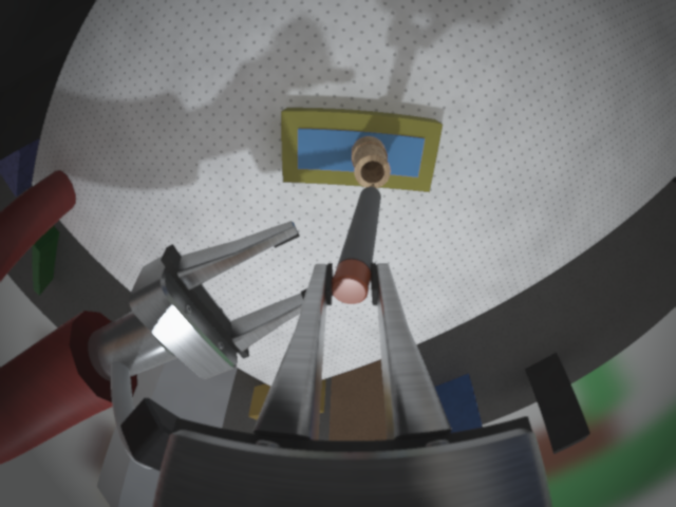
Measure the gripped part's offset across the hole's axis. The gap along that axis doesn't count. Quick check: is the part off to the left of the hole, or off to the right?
It's off to the left.
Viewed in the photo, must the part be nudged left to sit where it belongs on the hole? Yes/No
No
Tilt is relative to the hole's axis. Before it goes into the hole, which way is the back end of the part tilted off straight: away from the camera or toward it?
The back end is tilted 5.7° toward the camera.
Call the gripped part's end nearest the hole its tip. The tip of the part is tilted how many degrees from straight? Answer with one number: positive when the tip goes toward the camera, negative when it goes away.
-5.7°
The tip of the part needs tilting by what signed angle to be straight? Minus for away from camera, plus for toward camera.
+5.7°
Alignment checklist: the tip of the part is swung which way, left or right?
right
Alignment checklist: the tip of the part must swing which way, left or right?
left
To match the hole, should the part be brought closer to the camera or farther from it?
Closer
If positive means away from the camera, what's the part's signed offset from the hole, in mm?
+5.7 mm
